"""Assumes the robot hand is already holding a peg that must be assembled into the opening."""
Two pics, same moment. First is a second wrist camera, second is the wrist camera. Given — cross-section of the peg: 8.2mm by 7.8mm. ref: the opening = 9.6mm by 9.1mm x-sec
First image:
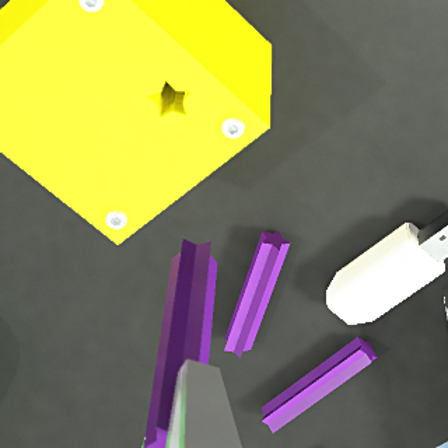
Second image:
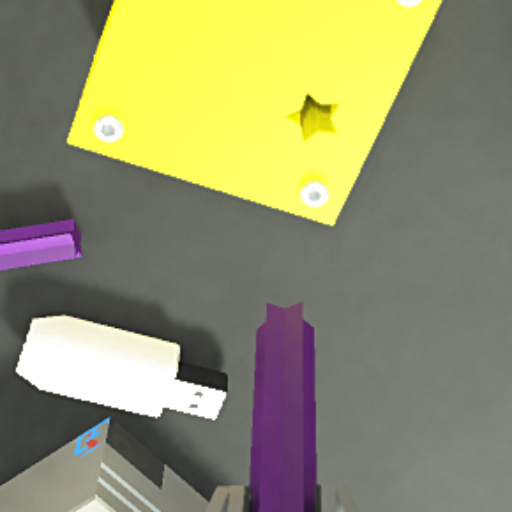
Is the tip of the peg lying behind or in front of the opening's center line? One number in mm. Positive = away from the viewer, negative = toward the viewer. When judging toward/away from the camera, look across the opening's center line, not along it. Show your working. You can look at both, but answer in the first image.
The first image: tip at [195, 255], opening at [169, 100]
The second image: tip at [285, 321], opening at [314, 117]
Let g be the gap along the axis, d the offset away from the first image's camera, and s the offset to the right in the first image
s ≈ 9.4 mm
In the first image it looks 26.1 mm out along the axis: 0.53 g + 0.85 d - 0.04 s = 26.1
In the second image it looks -4.8 mm across the axis (right is positive): -0.97 d + 0.26 s = -4.8
Solving: g = 38.0 mm, d = 7.5 mm
Answer: 7.5
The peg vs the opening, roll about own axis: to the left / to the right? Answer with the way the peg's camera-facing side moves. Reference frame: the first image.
left
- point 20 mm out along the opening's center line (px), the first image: [159, 155]
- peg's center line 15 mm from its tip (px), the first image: [188, 315]
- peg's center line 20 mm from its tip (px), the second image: [283, 424]
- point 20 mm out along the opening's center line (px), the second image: [316, 184]
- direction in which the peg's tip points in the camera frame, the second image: [-0.07, -0.45, 0.89]
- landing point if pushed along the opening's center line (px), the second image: [287, 174]
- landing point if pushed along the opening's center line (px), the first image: [209, 136]
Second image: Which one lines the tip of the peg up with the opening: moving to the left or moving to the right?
right
